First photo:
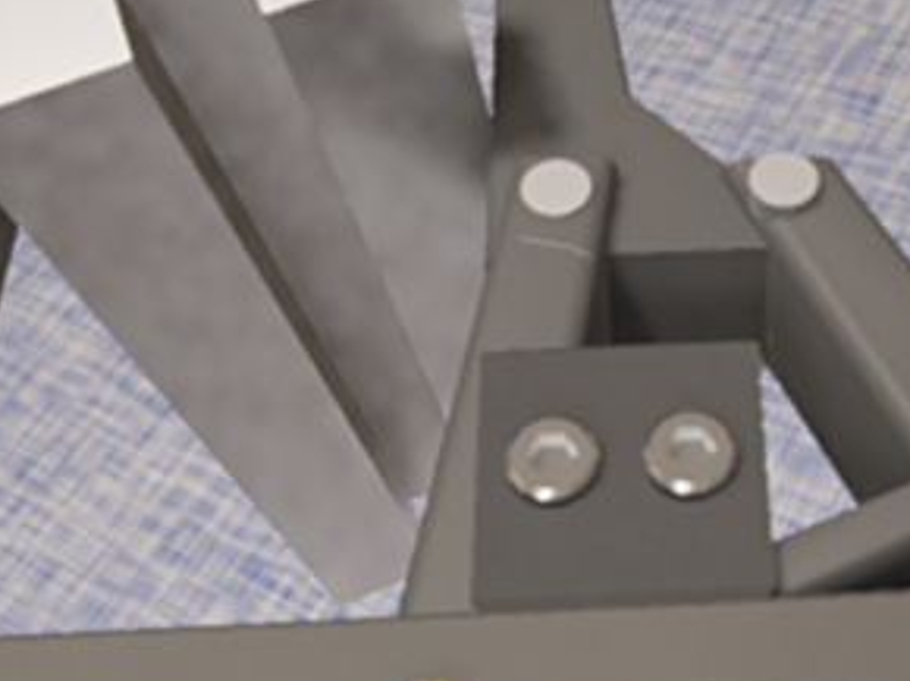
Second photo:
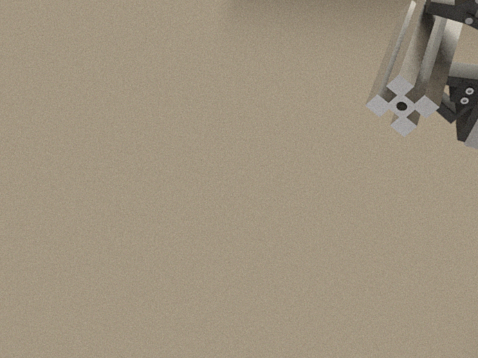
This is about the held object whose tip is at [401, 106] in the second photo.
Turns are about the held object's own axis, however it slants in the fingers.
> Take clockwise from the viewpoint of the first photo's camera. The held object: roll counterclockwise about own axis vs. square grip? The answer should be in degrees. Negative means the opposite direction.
+19.8
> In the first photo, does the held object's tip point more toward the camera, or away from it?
away
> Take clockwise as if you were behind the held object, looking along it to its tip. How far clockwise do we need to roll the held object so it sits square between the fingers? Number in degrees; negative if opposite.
+19.8
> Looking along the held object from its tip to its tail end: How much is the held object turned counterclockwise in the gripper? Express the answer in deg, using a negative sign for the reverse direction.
-19.8
